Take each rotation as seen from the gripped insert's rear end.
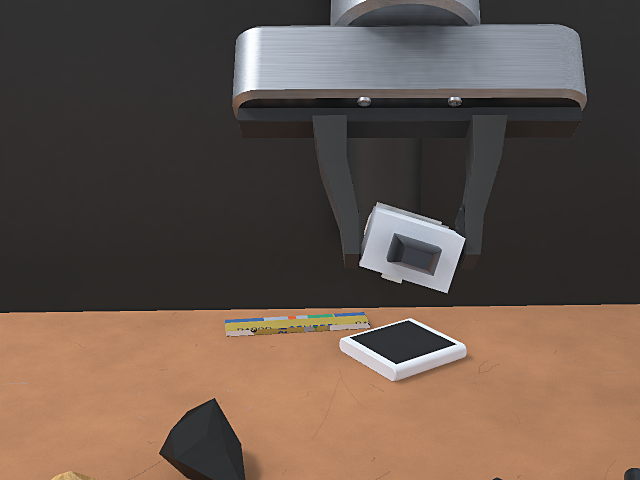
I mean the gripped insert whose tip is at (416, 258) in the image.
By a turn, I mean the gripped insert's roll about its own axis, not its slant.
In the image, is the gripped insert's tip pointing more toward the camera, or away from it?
toward
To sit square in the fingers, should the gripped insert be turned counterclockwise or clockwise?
clockwise
